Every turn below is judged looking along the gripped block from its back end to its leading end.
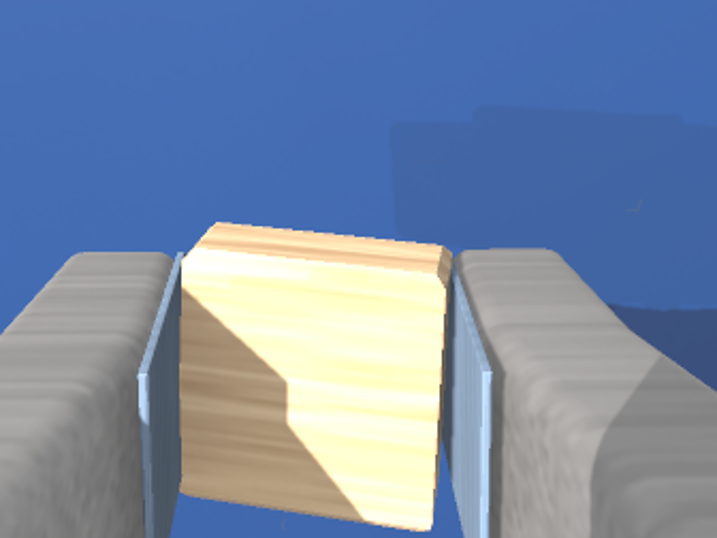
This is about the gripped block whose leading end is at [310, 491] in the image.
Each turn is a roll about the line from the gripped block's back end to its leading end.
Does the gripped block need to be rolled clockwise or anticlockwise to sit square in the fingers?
anticlockwise
